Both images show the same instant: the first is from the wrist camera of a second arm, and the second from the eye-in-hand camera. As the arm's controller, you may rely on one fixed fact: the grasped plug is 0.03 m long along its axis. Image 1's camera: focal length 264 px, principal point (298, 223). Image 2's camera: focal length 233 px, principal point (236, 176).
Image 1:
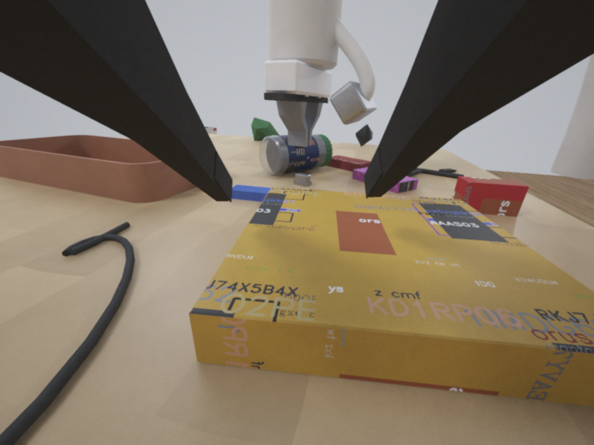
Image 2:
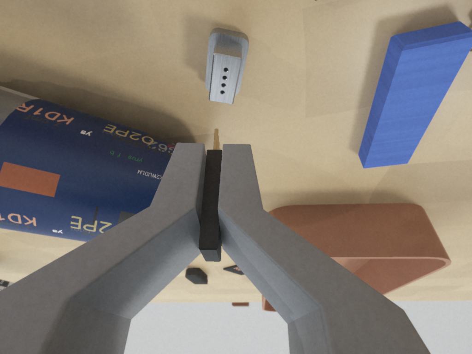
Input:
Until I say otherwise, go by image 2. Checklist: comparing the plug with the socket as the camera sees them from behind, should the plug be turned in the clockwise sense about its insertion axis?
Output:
Yes

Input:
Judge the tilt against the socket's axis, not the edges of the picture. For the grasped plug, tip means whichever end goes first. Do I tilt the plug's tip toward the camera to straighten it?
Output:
No.

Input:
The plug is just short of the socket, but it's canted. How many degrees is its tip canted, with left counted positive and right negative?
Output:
+2°

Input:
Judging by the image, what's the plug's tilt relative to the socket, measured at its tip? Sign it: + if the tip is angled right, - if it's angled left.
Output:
-2°

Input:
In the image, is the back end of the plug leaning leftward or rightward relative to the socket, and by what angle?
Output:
Rightward, 2°

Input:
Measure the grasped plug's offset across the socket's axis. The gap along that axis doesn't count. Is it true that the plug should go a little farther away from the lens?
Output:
No

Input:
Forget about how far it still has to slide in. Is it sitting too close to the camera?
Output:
No

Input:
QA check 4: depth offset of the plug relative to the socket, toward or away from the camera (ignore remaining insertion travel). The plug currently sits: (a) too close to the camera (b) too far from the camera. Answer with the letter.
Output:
b
